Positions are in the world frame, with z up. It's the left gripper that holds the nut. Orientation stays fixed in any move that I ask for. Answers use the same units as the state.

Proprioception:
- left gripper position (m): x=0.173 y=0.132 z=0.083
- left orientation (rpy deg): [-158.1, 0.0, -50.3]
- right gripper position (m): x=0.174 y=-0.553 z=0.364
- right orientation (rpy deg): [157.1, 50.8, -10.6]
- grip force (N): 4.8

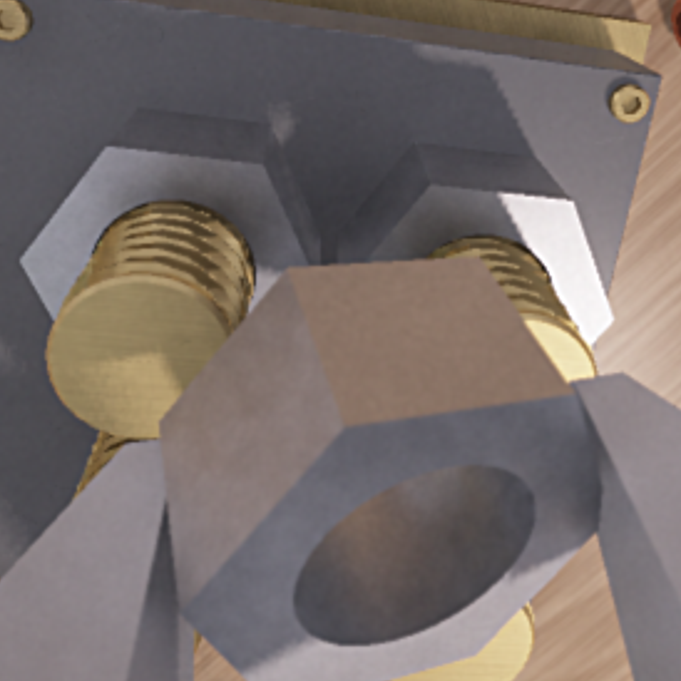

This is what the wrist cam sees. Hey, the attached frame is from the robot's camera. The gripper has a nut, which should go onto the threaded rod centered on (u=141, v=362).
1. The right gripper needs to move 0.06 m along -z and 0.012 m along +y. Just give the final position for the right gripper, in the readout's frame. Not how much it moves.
x=0.174 y=-0.541 z=0.304

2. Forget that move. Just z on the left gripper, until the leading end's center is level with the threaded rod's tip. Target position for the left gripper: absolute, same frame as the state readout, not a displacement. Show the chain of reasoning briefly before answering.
Now at x=0.173 y=0.132 z=0.083
Move by x=0.000 y=0.000 z=-0.007
x: 0.173 + 0.000 = 0.173
y: 0.132 + 0.000 = 0.132
z: 0.083 - 0.007 = 0.076
=> x=0.173 y=0.132 z=0.076

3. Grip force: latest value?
4.8 N
